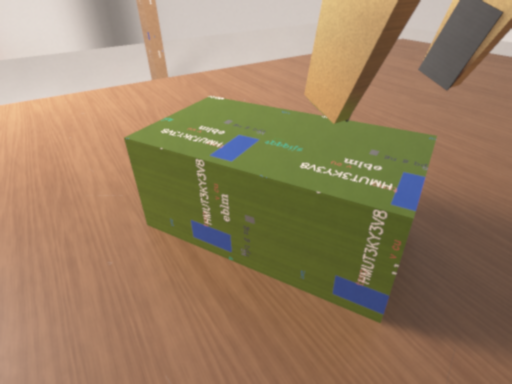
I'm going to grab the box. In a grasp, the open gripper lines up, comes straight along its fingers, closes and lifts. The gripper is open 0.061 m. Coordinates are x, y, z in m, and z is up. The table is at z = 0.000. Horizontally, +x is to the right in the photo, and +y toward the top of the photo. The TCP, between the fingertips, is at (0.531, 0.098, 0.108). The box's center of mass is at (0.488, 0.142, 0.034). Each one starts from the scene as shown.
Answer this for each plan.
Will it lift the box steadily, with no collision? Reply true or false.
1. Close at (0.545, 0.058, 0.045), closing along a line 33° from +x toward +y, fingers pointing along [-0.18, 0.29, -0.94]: false
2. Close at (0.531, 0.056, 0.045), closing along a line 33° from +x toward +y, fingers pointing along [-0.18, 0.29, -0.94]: false
